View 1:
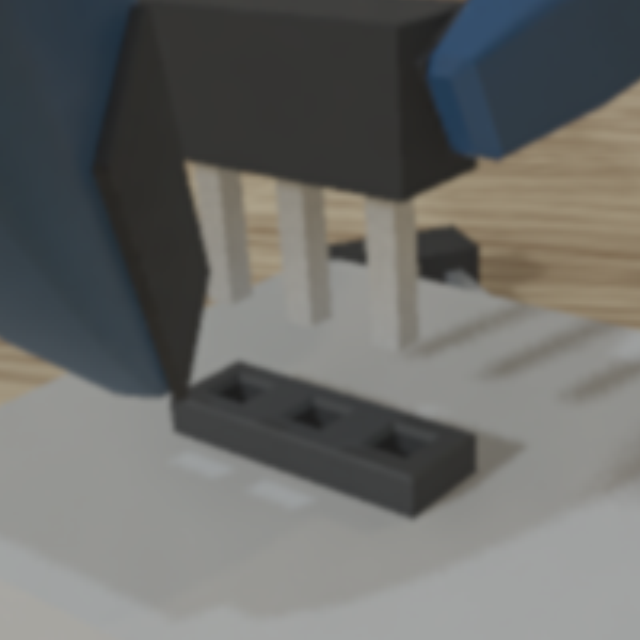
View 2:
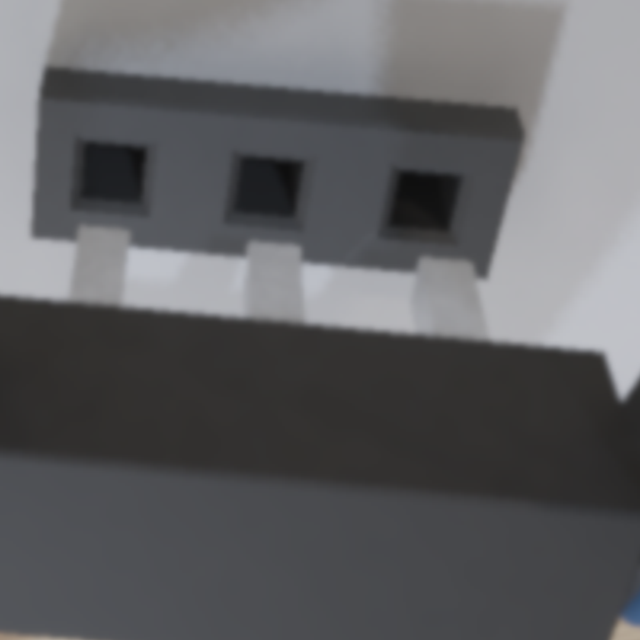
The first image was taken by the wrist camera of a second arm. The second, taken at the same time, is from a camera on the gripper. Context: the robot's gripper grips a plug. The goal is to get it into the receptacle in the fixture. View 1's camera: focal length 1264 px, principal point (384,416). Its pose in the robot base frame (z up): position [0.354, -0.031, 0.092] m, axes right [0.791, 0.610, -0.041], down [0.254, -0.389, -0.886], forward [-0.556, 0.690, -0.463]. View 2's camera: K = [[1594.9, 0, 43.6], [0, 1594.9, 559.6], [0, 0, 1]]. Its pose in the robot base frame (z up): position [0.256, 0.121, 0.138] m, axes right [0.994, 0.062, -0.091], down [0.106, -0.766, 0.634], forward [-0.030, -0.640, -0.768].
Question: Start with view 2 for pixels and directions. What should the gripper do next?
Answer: It's lined up and straight, so guide it straight in.
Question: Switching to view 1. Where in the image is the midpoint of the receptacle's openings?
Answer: (316,412)
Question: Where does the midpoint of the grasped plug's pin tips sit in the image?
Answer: (309,318)
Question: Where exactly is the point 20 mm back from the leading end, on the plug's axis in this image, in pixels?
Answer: (296,142)
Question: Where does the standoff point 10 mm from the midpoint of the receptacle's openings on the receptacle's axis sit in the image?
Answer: (310,333)
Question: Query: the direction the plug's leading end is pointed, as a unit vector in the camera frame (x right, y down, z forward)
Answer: [0.04, 0.89, 0.46]
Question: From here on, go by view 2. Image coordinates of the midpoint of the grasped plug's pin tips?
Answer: (271,266)
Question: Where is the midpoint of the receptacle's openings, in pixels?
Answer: (268,191)
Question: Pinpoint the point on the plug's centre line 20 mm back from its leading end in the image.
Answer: (276,426)
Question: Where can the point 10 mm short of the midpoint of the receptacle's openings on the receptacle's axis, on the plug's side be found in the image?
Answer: (271,254)
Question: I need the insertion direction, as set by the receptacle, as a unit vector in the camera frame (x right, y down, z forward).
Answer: [0.09, -0.63, 0.77]
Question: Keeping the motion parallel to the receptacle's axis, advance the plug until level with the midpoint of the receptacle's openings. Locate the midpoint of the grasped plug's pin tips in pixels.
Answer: (268,190)
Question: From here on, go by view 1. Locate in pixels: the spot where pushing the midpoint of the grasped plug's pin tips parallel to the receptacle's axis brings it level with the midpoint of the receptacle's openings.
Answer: (316,412)
